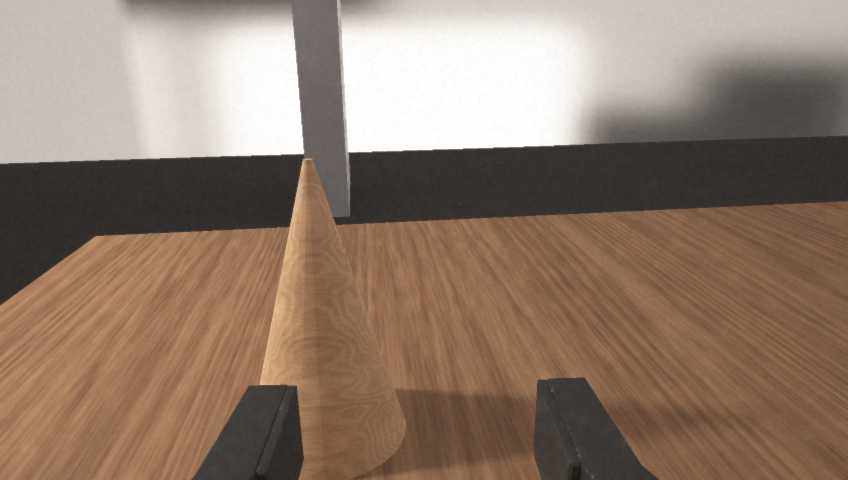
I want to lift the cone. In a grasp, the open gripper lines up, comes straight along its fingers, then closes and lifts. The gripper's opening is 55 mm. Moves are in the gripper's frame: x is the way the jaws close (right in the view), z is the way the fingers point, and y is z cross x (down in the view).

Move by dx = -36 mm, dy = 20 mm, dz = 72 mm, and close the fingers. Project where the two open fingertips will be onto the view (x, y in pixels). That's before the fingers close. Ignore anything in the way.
(241, 349) and (392, 346)

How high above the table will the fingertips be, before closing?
38 mm

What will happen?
It's held firmly, and lifts cleanly.
